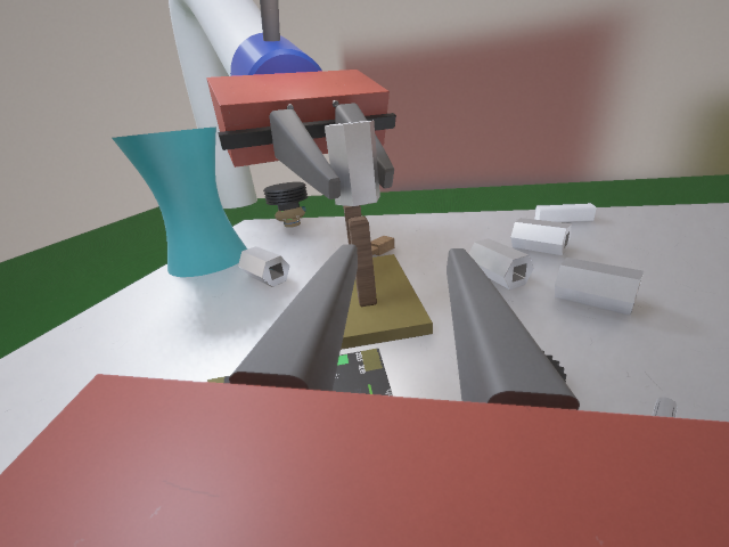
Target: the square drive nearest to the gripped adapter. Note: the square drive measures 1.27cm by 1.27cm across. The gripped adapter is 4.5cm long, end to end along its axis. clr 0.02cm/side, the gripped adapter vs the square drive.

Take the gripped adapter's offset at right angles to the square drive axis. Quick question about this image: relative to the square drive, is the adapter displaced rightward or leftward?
It's displaced rightward.
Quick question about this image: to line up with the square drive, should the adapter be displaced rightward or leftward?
It should be displaced leftward.
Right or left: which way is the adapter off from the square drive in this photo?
It's off to the right.
